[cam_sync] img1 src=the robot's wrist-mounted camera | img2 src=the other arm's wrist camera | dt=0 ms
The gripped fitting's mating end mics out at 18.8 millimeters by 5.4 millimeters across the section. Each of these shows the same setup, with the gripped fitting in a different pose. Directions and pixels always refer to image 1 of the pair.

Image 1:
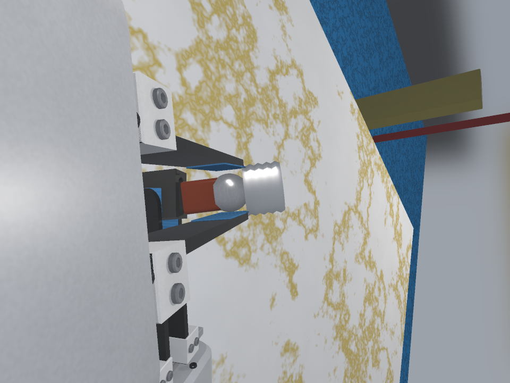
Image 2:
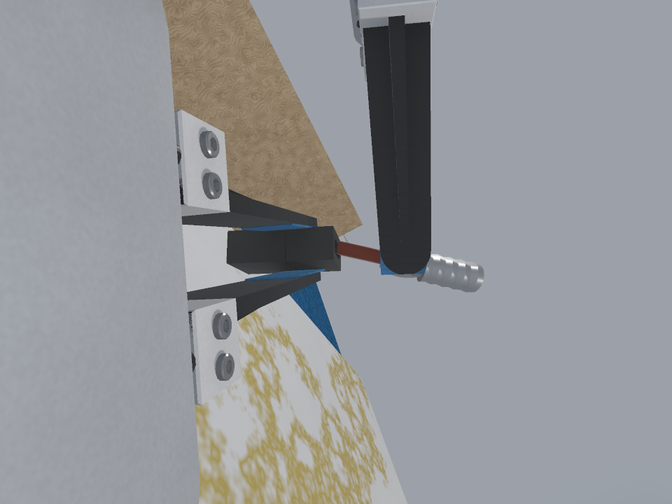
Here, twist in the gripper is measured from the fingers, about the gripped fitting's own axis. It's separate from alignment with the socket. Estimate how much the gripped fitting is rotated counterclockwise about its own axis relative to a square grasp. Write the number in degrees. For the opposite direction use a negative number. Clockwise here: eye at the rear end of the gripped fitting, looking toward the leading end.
0
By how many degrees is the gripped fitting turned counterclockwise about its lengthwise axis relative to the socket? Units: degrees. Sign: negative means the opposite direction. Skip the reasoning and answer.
10
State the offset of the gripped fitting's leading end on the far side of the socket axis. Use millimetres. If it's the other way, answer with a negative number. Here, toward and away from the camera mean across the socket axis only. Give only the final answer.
-0.5
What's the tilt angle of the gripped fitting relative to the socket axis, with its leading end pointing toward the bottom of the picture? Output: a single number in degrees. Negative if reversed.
2
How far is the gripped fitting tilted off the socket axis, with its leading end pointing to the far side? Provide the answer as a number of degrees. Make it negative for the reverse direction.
-15
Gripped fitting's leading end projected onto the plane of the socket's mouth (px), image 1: [181, 198]

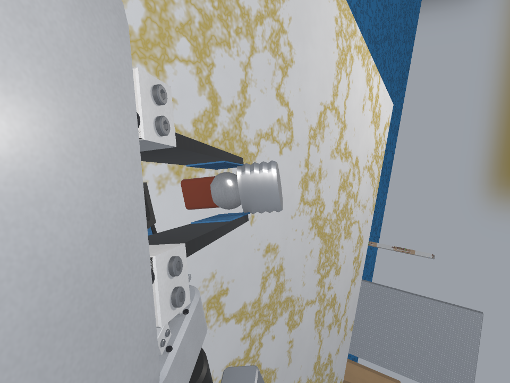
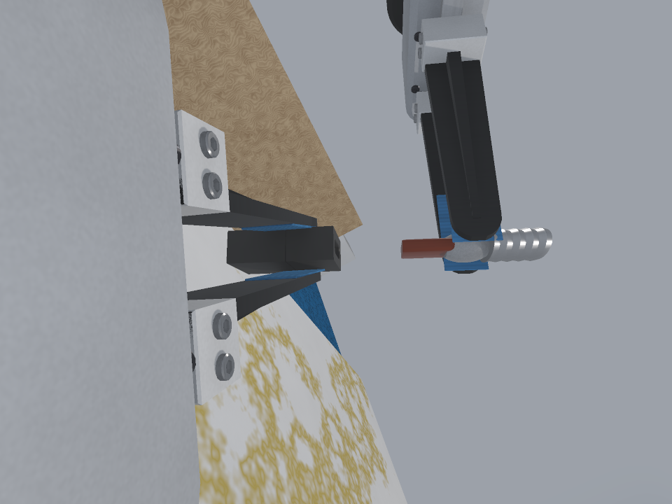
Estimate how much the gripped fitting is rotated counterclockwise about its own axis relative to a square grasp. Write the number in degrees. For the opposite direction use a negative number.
15
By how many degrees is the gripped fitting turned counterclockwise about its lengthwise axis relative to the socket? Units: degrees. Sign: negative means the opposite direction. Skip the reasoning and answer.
0
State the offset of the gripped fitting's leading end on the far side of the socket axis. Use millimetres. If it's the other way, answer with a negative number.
-1.5
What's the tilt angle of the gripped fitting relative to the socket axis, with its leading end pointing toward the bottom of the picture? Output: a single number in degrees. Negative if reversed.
0
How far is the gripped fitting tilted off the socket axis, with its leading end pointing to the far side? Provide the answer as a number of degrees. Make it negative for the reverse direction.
0
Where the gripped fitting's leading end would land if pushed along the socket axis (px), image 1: [143, 198]

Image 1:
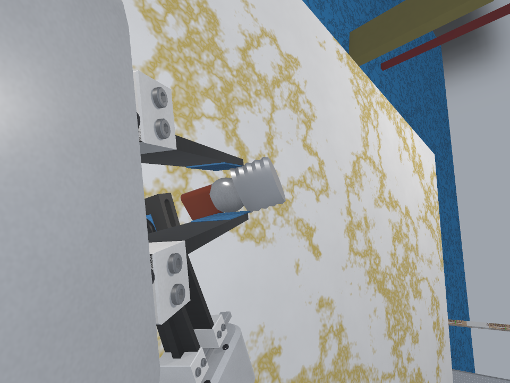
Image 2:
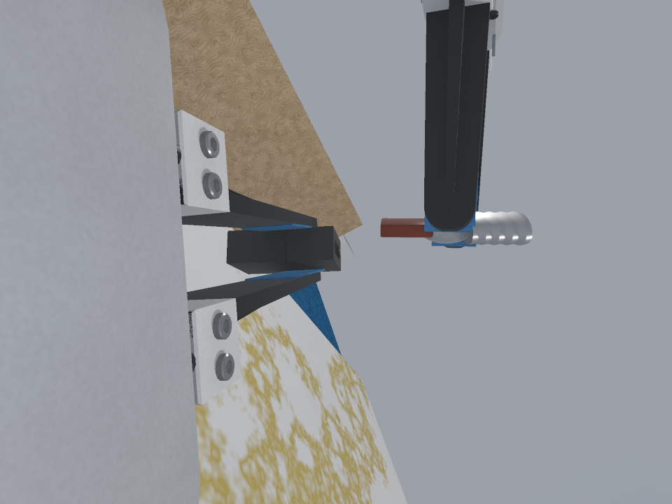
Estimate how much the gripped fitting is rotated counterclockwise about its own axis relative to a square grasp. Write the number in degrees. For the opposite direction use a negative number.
27
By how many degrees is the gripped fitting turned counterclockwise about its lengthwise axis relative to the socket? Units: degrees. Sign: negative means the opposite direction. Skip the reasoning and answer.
27
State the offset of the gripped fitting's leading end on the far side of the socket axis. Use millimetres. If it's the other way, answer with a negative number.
-8.8
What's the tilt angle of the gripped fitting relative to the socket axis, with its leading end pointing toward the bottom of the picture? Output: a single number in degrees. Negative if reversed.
-1
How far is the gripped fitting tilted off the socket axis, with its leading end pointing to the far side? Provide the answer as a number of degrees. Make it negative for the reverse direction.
-3
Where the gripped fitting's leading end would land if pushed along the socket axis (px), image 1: [162, 216]

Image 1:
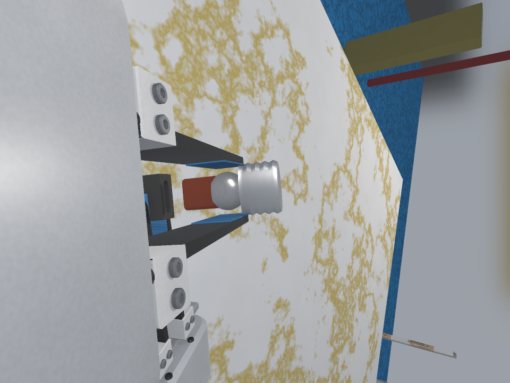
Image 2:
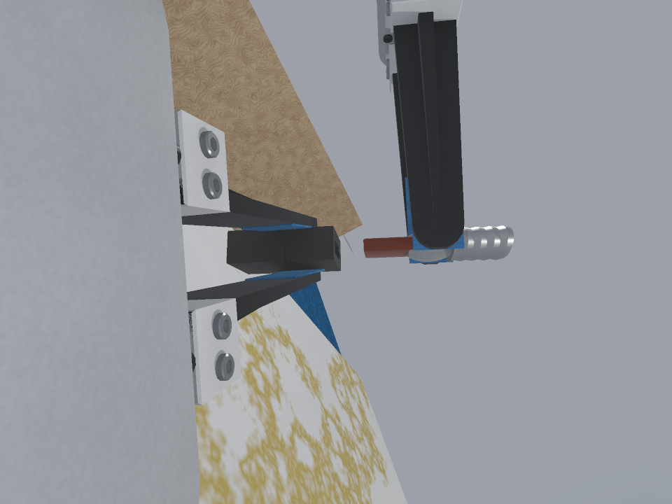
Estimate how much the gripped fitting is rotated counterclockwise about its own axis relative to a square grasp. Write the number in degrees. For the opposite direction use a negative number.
0
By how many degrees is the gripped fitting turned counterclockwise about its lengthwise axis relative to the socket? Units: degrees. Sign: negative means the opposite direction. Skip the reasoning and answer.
0
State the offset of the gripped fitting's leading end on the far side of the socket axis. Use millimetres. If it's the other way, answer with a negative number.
0.0
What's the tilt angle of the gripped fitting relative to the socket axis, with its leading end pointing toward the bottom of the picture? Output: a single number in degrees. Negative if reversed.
0
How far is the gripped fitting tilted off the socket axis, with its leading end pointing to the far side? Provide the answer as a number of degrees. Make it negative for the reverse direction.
0
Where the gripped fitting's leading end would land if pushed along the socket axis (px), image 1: [167, 196]

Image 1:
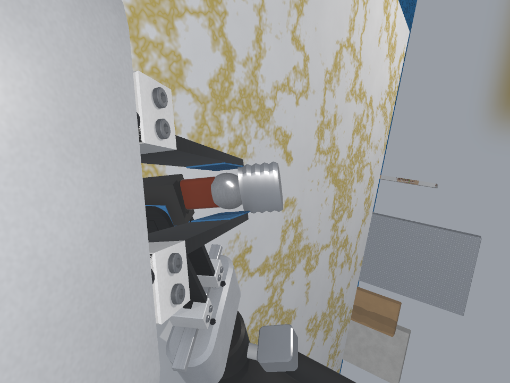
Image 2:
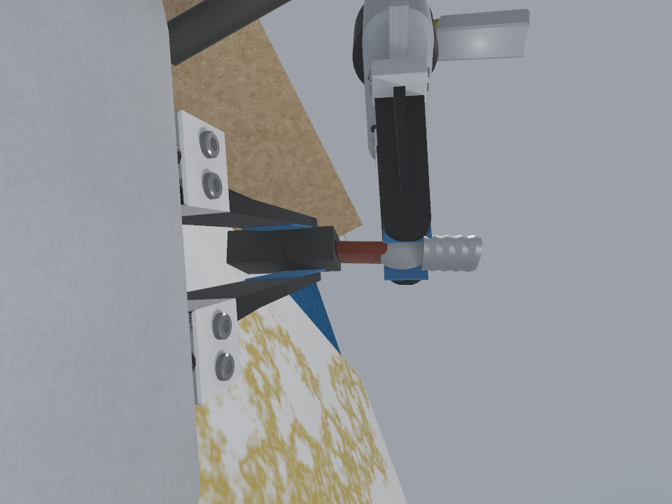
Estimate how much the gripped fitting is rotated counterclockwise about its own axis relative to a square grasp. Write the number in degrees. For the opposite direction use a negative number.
21
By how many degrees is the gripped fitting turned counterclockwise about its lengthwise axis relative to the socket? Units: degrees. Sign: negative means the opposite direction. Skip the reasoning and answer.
-6
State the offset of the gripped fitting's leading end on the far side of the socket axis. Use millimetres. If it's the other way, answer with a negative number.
-0.7
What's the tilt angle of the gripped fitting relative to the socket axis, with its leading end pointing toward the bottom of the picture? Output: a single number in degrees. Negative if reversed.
0
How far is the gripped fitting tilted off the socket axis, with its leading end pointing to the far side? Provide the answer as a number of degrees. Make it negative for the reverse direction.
-4
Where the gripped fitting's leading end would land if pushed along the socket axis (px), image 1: [183, 194]

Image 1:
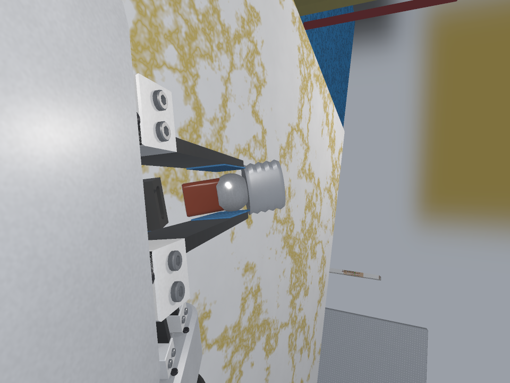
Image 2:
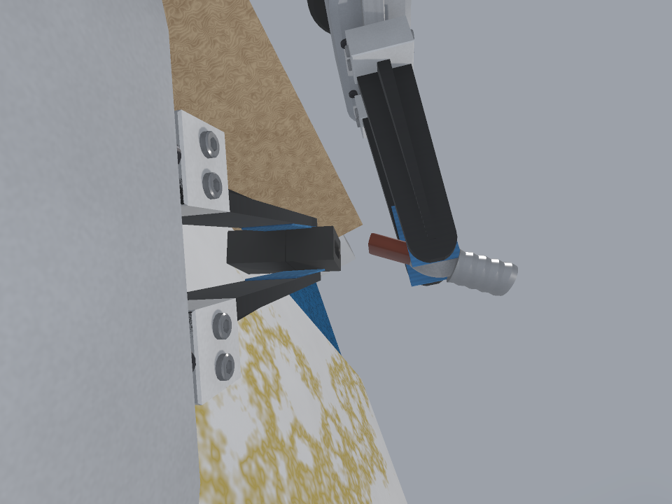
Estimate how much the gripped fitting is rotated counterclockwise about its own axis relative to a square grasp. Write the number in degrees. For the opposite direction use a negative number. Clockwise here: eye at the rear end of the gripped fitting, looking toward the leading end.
6
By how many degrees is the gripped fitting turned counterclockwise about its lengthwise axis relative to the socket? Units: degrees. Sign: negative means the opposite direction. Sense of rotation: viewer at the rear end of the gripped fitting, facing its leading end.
-3
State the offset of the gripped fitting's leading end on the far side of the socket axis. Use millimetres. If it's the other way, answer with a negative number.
-2.1
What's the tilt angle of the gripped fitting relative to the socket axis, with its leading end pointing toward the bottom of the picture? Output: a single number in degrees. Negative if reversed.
3
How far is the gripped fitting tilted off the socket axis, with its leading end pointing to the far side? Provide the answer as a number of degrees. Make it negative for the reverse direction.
-18
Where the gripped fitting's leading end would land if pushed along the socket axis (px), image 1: [159, 203]
